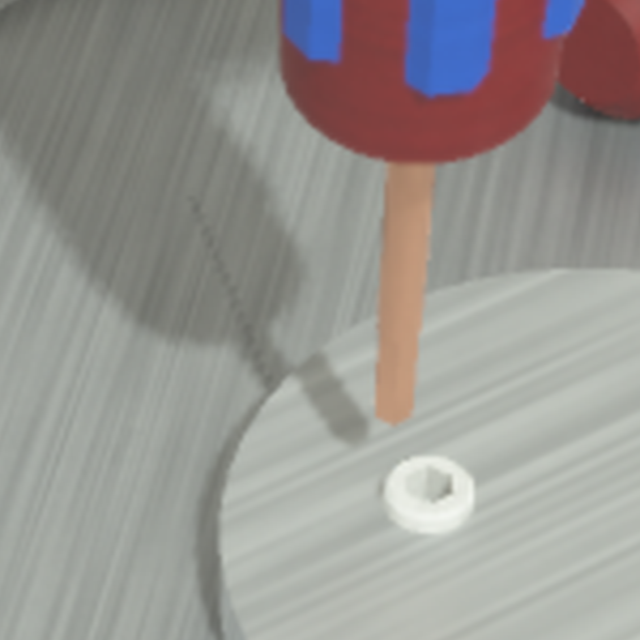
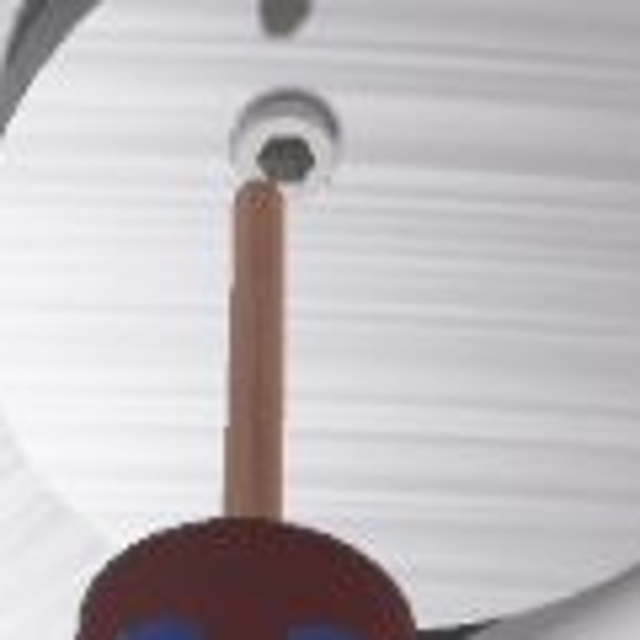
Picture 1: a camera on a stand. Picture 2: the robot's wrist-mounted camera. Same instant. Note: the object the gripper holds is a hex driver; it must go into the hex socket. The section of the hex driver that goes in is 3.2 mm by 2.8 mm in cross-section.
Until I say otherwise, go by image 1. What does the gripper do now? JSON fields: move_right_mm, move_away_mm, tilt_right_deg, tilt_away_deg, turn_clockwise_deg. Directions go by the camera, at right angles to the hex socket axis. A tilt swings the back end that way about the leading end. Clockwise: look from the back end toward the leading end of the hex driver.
{"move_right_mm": 3.1, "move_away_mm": 0.3, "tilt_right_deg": -1, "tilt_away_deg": 11, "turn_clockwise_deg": -3}
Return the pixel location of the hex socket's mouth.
[429, 484]
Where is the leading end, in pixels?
[393, 409]
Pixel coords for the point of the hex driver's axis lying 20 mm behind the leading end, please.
[405, 233]
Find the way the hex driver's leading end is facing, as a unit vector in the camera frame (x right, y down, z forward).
[0.04, 0.44, 0.90]
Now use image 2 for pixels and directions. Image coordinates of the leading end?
[259, 195]
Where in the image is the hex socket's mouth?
[285, 160]
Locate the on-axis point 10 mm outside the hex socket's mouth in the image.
[304, 236]
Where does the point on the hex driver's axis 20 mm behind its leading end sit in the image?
[254, 413]
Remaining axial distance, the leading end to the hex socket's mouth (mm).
8.0 mm
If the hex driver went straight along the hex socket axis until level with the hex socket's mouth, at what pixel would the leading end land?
[246, 137]
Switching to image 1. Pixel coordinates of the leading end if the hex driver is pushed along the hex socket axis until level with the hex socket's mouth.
[388, 485]
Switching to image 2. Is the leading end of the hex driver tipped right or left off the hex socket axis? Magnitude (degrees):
8° right
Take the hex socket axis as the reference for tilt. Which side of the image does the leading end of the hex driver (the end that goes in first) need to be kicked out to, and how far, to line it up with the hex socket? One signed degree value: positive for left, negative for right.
8°
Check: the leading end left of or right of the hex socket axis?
left
